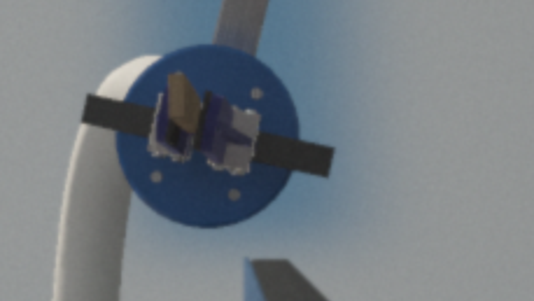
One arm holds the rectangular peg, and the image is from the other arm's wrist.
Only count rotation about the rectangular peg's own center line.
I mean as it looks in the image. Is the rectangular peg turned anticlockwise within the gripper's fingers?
Yes
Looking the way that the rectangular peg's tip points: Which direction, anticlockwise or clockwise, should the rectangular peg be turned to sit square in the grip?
Anticlockwise
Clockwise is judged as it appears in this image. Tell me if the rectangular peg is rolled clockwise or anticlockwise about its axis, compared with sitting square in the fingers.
Anticlockwise
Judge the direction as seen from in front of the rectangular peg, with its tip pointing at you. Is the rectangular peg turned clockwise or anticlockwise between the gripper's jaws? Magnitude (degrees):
Anticlockwise, 14 degrees
